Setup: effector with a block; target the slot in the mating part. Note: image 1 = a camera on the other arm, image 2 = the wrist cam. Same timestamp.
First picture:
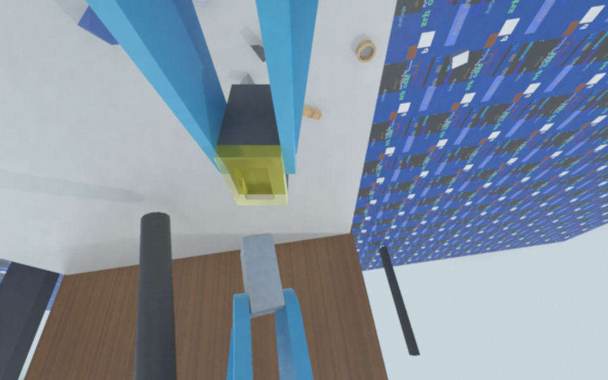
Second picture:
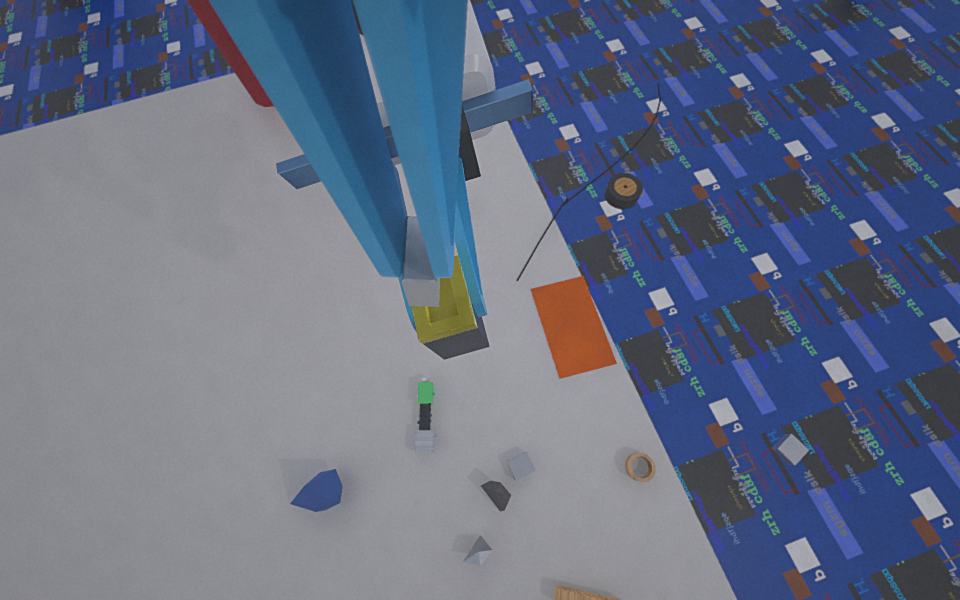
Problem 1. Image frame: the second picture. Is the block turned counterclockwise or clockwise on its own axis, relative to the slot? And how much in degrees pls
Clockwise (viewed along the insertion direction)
clockwise, 14°

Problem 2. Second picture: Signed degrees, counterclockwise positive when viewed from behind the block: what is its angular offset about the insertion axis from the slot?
-14

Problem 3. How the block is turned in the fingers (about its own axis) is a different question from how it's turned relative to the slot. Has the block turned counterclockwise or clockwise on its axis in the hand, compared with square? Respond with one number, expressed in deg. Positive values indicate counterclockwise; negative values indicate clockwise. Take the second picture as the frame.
1

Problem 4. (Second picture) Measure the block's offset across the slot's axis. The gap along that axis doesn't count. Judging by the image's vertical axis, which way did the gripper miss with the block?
Down

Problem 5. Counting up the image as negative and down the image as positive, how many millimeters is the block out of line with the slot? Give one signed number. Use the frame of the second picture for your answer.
+2.9 mm

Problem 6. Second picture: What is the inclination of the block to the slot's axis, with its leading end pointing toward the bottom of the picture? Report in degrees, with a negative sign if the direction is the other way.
-1

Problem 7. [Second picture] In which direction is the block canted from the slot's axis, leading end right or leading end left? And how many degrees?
left, 14°

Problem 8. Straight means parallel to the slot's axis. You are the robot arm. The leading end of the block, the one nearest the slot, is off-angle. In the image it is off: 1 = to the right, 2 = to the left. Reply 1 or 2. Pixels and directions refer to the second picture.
2
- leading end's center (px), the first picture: (254,243)
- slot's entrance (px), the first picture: (255,185)
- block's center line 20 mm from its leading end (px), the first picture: (264,309)
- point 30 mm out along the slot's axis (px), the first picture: (245,271)
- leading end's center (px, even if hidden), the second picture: (425,278)
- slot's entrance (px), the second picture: (437,293)
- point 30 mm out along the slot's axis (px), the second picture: (409,256)
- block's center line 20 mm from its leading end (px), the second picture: (421,249)
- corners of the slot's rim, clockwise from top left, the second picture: (417,272), (446,263), (458,314), (428,323)
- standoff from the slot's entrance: 20.4 mm
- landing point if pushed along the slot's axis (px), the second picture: (442,300)
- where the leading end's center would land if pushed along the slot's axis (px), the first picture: (260,190)

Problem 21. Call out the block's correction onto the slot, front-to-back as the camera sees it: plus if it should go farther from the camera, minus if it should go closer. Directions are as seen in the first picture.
-3.0 mm

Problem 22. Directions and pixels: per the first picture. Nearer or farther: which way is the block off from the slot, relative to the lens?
Farther
